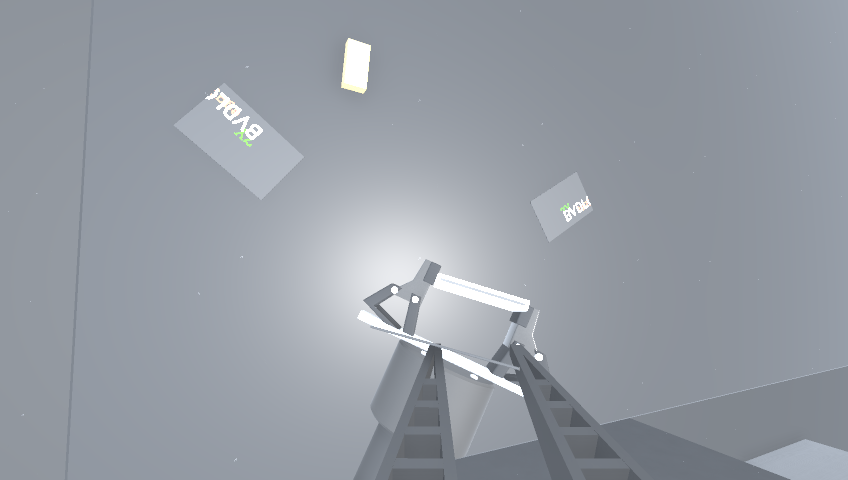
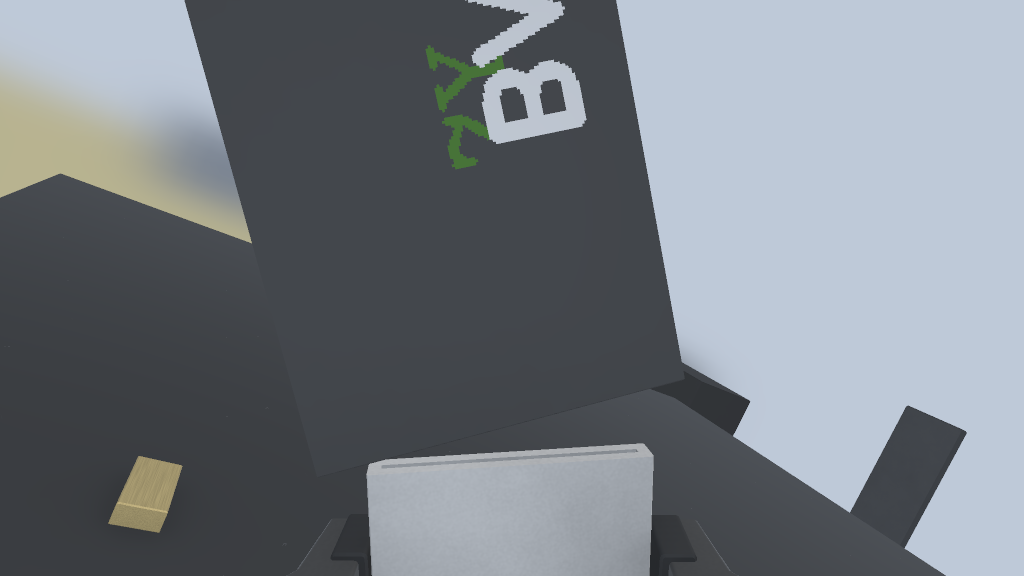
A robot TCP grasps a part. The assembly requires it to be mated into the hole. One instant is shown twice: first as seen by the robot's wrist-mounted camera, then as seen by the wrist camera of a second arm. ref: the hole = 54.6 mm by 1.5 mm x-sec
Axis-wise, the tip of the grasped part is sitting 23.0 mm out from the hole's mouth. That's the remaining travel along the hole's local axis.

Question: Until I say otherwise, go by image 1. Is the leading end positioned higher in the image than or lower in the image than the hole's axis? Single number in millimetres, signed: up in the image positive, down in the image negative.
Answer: -34.3
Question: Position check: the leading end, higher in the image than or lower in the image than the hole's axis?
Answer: lower
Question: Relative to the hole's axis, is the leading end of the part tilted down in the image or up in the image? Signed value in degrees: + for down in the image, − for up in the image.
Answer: 6
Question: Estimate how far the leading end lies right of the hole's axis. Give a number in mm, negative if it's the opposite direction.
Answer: -16.1
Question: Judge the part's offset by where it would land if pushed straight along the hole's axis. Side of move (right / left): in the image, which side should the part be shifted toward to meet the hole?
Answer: Right
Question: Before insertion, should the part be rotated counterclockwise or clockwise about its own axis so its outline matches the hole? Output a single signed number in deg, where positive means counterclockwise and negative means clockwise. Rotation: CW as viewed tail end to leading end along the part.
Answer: -2
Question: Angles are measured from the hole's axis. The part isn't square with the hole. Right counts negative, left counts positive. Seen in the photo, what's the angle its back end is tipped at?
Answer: 10°
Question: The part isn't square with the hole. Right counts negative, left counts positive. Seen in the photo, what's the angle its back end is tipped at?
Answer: 10°
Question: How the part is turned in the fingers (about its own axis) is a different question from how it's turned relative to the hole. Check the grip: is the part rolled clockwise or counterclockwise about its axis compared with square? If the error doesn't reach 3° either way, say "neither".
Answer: clockwise
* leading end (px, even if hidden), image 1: [461, 352]
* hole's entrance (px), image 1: [482, 291]
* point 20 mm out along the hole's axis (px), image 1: [487, 289]
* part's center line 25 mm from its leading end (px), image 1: [457, 350]
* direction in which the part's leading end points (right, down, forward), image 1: [0.17, 0.29, 0.94]
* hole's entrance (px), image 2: [512, 458]
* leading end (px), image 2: [508, 426]
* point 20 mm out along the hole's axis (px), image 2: [511, 367]
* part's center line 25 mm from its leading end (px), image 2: [469, 255]
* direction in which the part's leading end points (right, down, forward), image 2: [0.21, 0.97, 0.14]
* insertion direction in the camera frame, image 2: [0.01, 0.99, 0.17]
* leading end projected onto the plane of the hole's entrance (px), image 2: [509, 572]
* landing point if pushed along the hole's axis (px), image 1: [457, 348]
